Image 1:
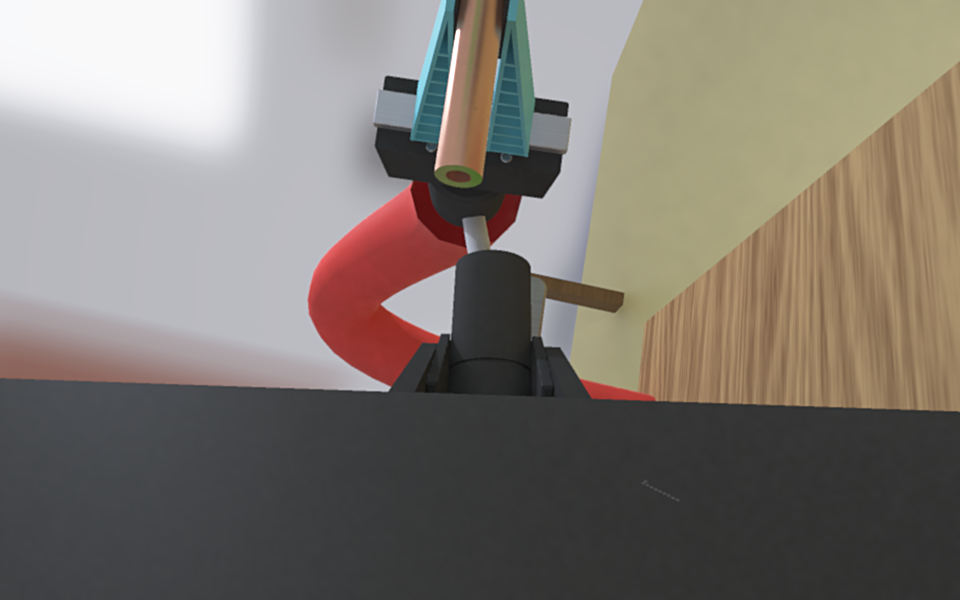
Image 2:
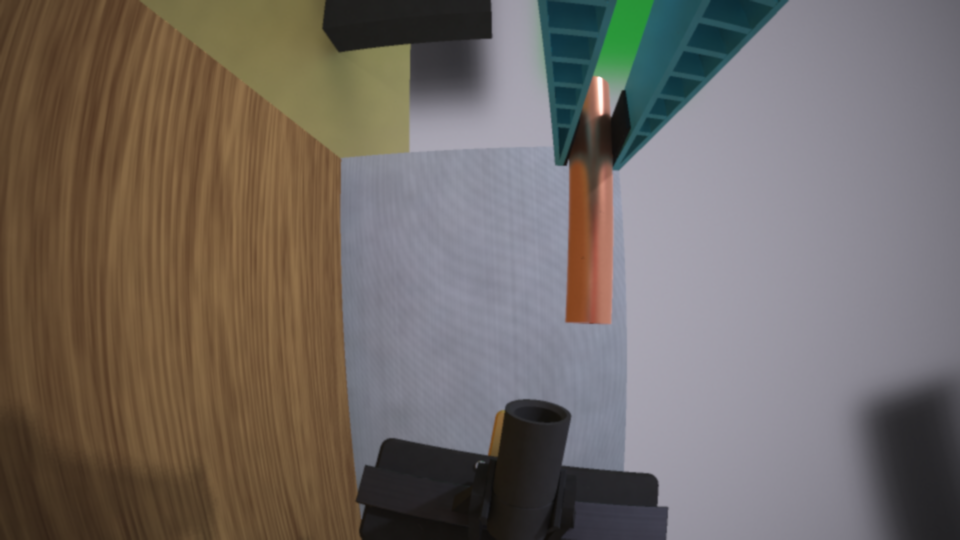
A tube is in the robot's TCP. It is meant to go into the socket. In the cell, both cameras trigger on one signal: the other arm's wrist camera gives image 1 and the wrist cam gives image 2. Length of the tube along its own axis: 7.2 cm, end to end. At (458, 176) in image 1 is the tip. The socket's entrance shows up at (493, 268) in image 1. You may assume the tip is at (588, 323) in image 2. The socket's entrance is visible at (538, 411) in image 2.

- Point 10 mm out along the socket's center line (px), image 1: (494, 234)
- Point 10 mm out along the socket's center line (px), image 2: (543, 377)
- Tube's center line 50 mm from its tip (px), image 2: (590, 149)
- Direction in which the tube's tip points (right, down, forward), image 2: [-0.06, 0.99, -0.13]
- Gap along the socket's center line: 2.58 cm
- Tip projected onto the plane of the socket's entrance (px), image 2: (572, 412)
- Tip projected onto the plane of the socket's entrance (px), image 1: (452, 262)
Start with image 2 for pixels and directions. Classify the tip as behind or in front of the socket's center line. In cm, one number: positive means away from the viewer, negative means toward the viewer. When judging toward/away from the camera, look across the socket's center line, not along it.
0.34
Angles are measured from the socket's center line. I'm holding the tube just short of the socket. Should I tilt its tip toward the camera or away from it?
Away from the camera.
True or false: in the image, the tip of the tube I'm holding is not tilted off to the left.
True
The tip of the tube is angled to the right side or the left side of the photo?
It is angled to the right side.
